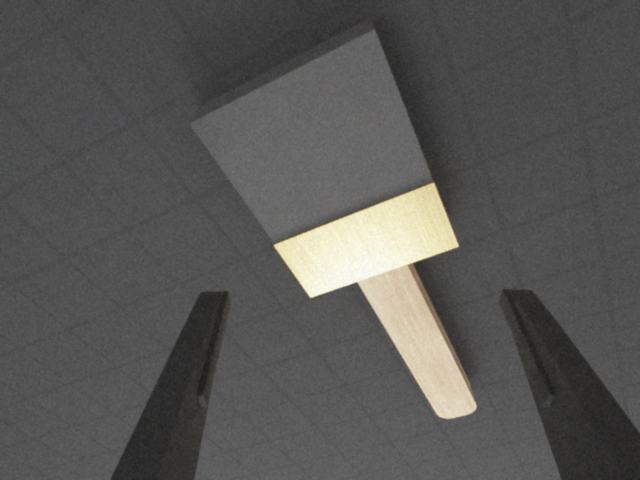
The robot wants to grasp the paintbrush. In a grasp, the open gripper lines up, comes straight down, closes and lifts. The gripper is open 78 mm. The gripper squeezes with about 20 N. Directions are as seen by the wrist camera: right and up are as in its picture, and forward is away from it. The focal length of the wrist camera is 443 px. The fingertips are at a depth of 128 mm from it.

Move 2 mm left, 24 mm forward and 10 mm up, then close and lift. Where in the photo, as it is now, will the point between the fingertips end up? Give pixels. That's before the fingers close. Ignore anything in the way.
[350, 259]

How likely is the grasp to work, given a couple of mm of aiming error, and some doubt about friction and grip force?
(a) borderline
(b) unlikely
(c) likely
c
